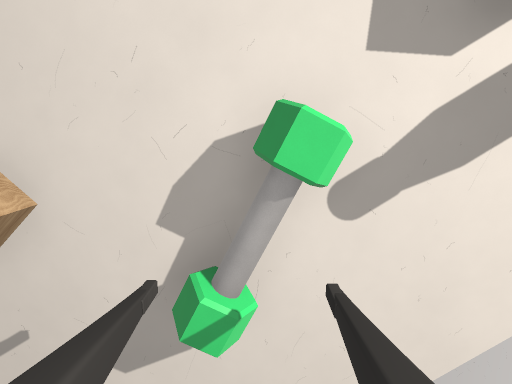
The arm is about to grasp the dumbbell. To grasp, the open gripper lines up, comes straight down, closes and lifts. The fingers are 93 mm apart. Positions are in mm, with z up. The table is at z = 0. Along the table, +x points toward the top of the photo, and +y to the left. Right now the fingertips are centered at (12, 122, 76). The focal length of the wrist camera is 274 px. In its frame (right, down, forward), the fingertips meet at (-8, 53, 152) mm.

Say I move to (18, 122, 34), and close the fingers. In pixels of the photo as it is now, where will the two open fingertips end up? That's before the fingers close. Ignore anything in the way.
(179, 246) and (312, 249)

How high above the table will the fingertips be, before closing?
34 mm

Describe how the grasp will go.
It slips out of the fingers as they lift.
